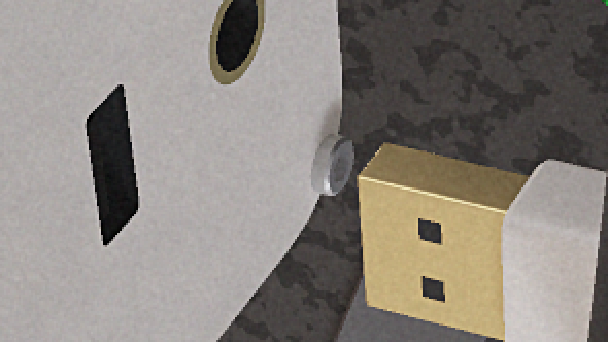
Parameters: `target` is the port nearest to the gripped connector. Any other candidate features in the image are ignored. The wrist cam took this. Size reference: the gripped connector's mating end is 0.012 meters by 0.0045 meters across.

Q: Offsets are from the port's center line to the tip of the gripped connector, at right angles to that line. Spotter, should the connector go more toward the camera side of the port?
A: No
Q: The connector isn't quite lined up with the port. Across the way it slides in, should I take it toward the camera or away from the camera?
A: away
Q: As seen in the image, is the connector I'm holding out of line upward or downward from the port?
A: upward
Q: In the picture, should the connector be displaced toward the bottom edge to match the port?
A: Yes
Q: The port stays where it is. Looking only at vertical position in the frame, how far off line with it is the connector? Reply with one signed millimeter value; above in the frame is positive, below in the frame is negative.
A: +0.7 mm
